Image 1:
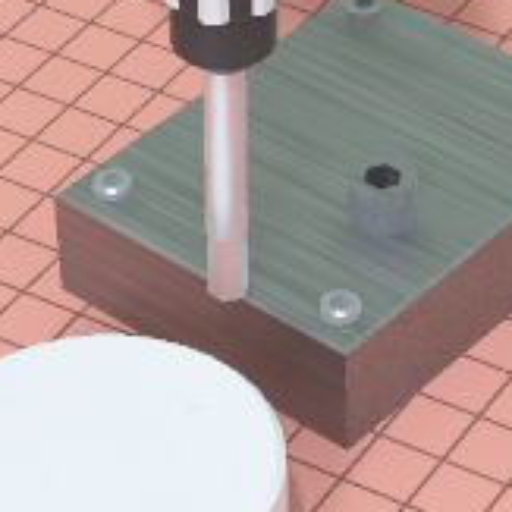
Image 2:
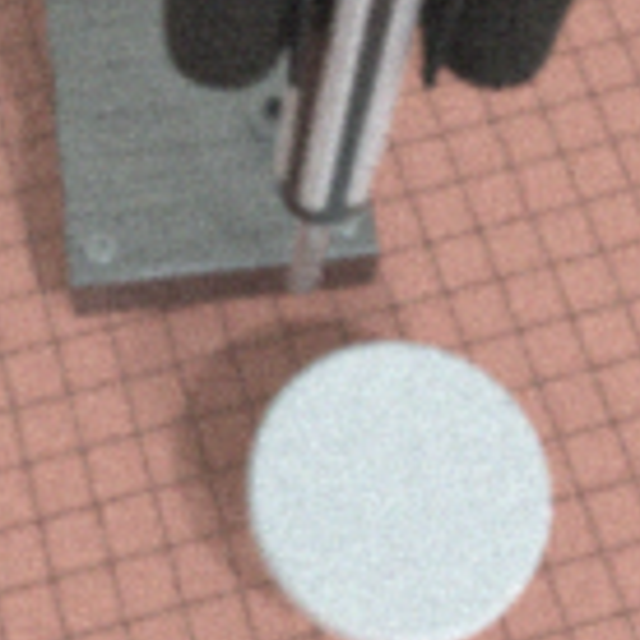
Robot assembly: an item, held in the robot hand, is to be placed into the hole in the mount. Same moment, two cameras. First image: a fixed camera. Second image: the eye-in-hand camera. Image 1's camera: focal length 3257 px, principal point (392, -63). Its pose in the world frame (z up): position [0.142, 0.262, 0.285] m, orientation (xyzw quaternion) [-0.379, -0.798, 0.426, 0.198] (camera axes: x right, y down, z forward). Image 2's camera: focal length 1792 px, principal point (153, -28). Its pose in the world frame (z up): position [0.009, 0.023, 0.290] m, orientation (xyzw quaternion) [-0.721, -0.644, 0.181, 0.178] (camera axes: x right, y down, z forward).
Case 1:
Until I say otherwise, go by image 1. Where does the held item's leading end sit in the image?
(228, 290)

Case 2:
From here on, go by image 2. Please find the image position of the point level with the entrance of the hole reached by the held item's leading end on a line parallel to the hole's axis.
(301, 281)

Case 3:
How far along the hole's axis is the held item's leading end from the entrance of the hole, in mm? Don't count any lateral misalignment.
0.2 mm

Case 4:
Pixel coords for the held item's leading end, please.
(301, 280)

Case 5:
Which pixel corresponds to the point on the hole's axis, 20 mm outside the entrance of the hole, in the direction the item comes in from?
(280, 55)

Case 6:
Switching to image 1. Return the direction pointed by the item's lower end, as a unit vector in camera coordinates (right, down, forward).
[-0.02, 0.82, 0.58]

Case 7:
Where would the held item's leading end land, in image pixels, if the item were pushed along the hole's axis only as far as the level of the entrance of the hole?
(228, 291)

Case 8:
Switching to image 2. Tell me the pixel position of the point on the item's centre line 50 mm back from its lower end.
(328, 152)

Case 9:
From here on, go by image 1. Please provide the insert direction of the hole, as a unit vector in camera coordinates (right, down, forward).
[0.01, 0.83, 0.56]

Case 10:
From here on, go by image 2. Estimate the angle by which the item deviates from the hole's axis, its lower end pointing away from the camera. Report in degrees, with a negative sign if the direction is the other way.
0

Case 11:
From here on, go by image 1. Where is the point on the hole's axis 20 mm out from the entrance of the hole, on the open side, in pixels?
(381, 51)

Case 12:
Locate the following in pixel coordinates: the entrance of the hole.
(382, 176)

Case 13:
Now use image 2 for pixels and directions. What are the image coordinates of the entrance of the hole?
(276, 109)

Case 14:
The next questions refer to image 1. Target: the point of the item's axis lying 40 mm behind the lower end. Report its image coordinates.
(223, 32)

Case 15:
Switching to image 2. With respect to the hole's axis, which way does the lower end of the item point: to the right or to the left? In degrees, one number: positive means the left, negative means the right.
+2

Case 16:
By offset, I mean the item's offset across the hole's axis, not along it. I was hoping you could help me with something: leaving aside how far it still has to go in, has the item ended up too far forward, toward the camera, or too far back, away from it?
forward

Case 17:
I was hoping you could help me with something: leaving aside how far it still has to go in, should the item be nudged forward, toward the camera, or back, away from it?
back

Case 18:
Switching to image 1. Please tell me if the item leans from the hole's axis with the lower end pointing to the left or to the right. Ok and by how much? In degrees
left, 1°
